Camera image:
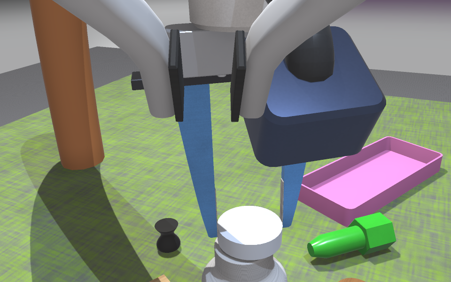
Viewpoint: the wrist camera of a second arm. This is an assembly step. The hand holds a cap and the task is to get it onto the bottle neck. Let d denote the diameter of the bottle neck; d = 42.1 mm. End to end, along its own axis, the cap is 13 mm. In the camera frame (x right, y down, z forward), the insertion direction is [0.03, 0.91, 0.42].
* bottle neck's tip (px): (243, 243)
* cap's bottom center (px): (249, 238)
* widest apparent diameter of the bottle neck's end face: 57 px
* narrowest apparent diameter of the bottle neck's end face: 36 px
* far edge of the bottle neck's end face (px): (243, 226)
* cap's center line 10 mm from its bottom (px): (249, 227)
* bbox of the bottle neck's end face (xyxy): [215, 226, 272, 262]
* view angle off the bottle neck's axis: 51°
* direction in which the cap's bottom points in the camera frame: [0.02, 0.91, 0.41]
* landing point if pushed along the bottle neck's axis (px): (249, 241)

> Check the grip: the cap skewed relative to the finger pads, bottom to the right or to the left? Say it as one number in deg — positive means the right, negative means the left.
-1

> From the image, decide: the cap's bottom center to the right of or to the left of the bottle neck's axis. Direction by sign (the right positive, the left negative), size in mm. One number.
4.2

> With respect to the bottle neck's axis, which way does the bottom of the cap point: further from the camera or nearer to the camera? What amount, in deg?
0°

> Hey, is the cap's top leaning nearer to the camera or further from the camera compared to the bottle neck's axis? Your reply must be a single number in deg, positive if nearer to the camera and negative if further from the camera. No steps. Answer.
0

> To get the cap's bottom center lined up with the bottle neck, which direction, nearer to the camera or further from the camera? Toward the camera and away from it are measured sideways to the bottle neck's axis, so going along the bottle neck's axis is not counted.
nearer
